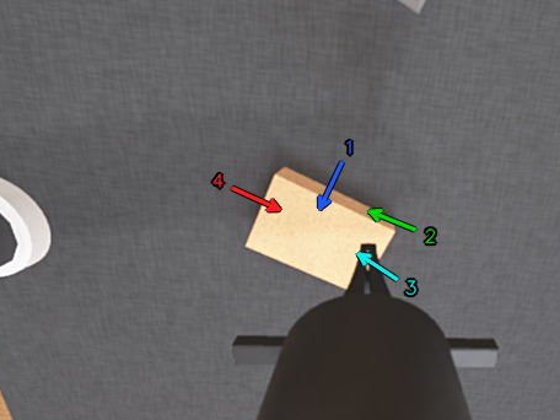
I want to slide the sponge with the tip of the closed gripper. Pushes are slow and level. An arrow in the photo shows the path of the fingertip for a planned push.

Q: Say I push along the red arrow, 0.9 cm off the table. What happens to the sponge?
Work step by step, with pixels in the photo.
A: The push goes from [233, 188] to [279, 209].
In the photo, it goes mostly right.
The center of mass is at [322, 231].
The push's line passes through the center of mass.
Pushing right, through the center of mass, slides it with almost no turn.
Answer: It slides along with almost no turn.
